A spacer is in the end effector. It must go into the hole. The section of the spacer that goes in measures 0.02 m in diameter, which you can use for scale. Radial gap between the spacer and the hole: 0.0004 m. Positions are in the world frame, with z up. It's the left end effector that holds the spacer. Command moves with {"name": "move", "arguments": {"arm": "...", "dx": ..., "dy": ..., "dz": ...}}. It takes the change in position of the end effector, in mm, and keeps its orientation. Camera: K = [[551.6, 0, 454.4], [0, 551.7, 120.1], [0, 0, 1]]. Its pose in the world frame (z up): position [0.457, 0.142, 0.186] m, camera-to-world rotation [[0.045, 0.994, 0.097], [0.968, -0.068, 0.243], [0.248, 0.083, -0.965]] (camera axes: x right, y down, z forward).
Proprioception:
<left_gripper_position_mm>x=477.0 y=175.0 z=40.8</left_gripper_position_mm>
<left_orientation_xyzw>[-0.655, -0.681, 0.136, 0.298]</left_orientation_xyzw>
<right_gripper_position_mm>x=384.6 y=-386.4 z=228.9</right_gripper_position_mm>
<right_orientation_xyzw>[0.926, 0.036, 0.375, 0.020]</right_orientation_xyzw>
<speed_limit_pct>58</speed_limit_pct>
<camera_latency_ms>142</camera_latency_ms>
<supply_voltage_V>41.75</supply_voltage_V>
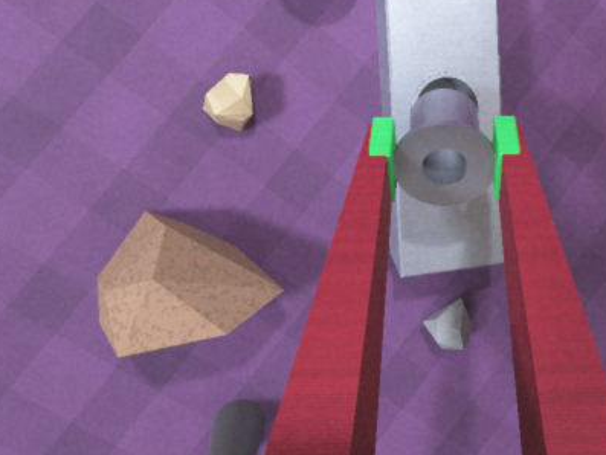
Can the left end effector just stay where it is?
{"name": "move", "arguments": {"arm": "left", "dx": 0.0, "dy": 0.0, "dz": 0.0}}

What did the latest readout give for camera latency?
142 ms
